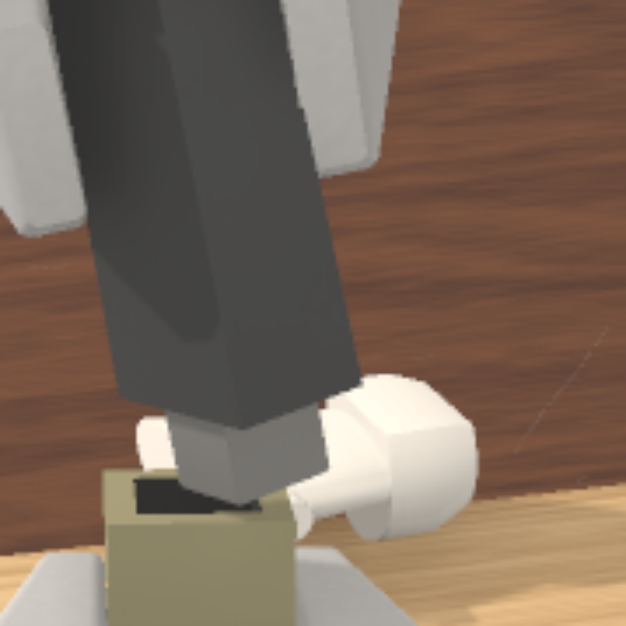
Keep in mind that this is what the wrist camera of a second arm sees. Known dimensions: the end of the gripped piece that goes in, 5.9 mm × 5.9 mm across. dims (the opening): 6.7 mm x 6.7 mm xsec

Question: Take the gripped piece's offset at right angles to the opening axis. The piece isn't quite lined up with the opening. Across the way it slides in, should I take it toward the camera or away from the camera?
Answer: away

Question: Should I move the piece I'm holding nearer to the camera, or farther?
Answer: I should move it farther.

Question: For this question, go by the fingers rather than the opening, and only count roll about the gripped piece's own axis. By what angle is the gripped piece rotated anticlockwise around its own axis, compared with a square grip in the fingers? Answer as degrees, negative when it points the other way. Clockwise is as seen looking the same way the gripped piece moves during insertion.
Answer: 29

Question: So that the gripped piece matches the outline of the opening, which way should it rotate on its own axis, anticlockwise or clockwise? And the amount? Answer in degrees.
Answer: 29° clockwise

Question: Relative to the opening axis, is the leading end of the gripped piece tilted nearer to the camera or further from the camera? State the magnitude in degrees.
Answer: 1° further

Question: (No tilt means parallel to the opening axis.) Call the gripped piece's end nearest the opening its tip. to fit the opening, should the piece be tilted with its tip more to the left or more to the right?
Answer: left
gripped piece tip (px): [254, 480]
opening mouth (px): [196, 494]
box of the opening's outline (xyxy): [133, 475, 262, 514]
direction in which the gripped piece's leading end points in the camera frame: [0.20, 0.95, 0.24]
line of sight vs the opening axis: 73°
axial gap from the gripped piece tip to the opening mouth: 1.7 mm
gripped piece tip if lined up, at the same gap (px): [196, 465]
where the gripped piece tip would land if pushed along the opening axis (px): [254, 510]
